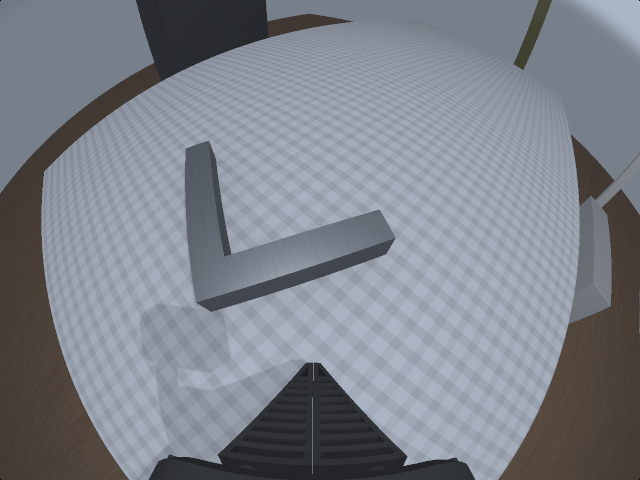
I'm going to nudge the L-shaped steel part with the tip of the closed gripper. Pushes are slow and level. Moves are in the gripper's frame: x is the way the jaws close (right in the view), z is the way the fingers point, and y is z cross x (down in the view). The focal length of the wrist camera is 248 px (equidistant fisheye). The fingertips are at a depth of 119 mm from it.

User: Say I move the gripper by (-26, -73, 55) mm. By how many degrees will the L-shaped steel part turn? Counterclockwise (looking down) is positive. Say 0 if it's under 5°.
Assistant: 14

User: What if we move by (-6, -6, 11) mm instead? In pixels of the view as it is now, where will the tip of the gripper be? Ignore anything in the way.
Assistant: (302, 350)

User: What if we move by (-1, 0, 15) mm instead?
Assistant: (311, 355)
